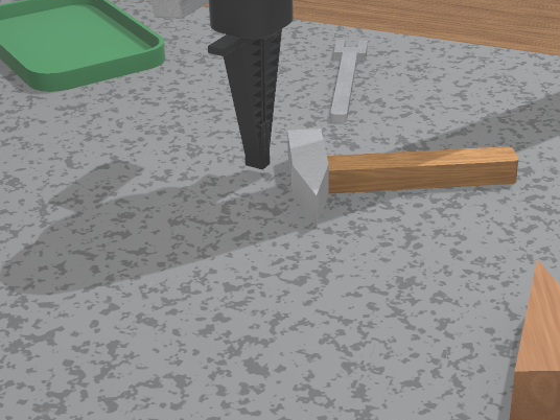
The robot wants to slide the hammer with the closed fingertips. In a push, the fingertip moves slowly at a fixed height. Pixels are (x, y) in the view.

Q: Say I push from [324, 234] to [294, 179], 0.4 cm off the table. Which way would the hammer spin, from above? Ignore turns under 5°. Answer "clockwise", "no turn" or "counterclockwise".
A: clockwise
